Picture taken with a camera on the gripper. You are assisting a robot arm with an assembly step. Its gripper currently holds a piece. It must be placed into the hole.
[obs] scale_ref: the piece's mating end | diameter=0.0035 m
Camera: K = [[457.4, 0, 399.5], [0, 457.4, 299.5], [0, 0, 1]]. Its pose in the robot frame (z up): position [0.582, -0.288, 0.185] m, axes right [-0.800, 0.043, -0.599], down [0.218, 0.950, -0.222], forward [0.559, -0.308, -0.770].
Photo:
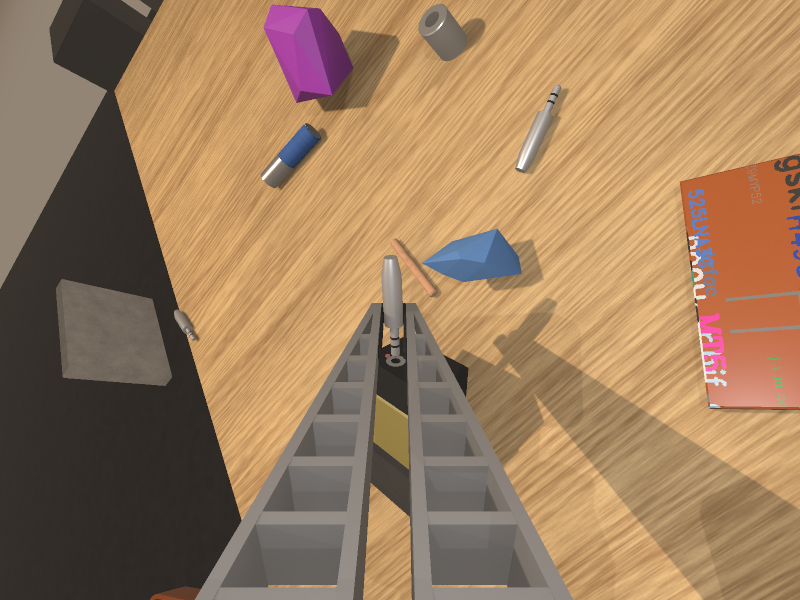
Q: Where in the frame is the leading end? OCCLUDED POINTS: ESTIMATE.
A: x=395, y=354
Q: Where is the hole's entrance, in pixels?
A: x=395, y=360
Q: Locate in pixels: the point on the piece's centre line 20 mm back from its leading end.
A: x=393, y=310
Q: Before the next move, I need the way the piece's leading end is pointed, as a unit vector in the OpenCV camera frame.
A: [0.04, 0.90, 0.43]
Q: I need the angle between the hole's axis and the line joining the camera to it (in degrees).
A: 55.6°
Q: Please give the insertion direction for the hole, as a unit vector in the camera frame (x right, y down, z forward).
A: [0.00, 0.89, 0.45]
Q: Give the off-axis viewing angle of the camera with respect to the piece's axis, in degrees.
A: 57.9°
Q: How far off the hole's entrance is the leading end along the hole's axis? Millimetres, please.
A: 2.3 mm
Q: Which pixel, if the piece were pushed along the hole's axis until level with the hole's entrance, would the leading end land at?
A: x=395, y=359
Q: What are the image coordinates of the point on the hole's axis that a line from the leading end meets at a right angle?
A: x=395, y=356
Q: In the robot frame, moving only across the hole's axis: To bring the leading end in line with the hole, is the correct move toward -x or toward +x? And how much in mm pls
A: -x, 0.4 mm
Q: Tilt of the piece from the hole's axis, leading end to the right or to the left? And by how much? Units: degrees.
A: Right, 2.4°
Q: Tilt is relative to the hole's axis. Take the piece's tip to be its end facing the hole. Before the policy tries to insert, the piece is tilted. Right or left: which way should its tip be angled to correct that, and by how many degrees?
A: Left, 2.4 degrees
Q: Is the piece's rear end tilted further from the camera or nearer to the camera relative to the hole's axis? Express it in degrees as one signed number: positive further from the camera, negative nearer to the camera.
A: +1.6
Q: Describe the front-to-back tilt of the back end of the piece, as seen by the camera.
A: Leaning away from the camera
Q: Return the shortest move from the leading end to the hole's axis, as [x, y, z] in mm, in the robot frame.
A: [-0.4, 0.6, 0.4]
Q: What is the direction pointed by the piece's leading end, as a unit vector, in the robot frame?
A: [0.40, 0.73, -0.55]
